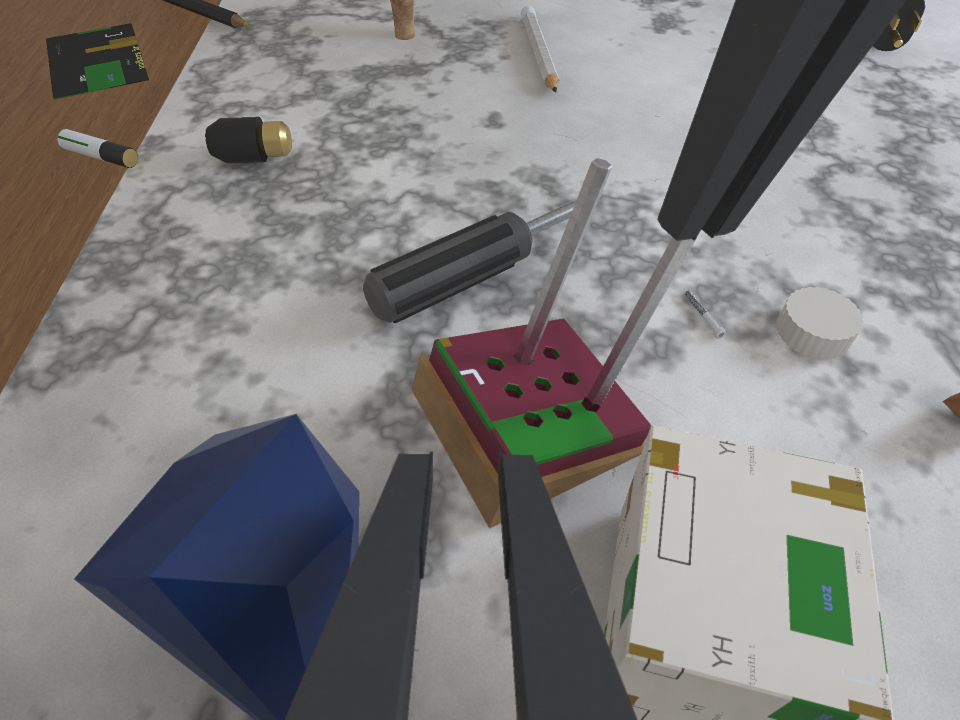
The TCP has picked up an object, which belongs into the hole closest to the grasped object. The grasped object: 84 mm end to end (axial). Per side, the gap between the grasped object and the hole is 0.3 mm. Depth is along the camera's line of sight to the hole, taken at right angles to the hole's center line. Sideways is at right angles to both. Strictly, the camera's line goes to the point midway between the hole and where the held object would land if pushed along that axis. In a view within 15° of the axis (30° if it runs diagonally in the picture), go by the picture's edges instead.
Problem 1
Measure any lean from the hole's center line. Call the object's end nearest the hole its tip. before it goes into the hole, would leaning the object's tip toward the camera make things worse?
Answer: no
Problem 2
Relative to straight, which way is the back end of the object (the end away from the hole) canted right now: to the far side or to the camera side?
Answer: Camera side
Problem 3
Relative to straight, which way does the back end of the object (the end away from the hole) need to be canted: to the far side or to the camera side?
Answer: Far side
